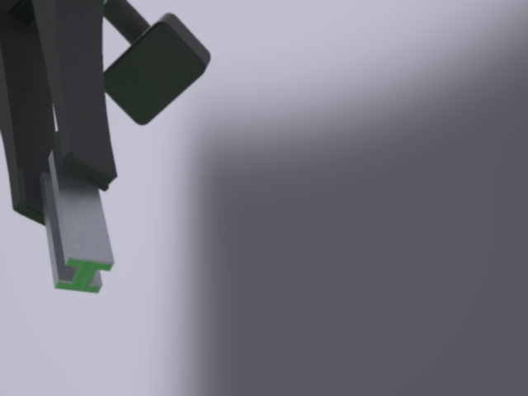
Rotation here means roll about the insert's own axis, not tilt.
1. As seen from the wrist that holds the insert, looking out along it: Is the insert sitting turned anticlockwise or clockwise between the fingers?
clockwise
